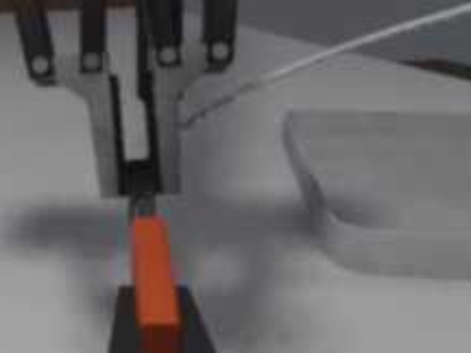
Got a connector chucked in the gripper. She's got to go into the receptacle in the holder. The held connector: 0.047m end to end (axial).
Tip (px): (144, 218)
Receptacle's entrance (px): (142, 215)
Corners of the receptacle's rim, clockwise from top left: (132, 195), (150, 194), (153, 235), (135, 236)
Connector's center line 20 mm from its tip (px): (149, 267)
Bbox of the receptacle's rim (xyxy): [132, 194, 153, 236]
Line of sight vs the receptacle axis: 26 deg
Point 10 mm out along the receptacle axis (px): (144, 232)
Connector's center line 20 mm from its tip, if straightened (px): (148, 258)
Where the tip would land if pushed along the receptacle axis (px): (141, 197)
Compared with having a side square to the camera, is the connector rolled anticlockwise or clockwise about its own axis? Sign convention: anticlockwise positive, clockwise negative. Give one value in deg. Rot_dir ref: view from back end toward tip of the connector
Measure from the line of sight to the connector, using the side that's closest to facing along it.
-7
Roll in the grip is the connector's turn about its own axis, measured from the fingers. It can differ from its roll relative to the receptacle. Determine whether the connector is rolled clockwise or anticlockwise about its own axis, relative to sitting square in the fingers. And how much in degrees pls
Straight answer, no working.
0 deg
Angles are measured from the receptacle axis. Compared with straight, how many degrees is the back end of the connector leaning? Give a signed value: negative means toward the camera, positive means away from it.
+6°
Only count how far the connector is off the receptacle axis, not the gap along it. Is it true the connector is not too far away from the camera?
Yes
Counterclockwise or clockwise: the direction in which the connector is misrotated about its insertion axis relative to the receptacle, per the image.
clockwise
